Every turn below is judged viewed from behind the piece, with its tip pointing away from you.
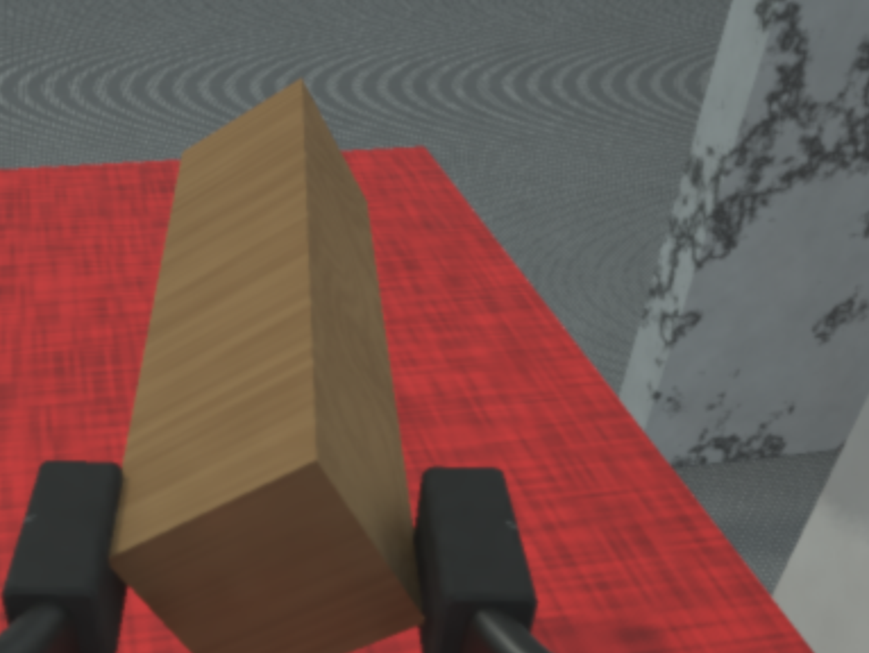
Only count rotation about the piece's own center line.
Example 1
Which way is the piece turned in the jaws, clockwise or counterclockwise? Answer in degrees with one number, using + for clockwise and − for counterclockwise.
-31
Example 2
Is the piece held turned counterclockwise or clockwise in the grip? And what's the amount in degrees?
counterclockwise, 31°
